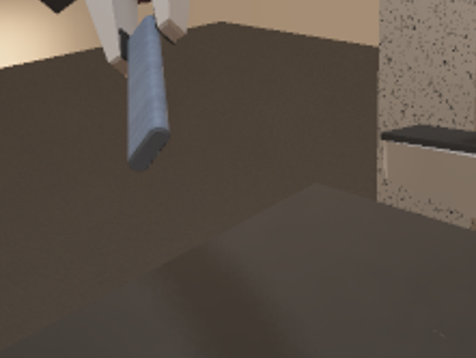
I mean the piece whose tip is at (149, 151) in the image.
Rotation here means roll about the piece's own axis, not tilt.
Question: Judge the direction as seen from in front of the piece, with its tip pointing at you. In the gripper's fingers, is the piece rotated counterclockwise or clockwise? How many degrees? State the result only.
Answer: Counterclockwise, 16 degrees
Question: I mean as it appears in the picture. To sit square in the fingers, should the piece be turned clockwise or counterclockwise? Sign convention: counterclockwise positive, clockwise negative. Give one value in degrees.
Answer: -16
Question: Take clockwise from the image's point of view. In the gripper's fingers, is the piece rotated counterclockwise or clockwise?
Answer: Counterclockwise
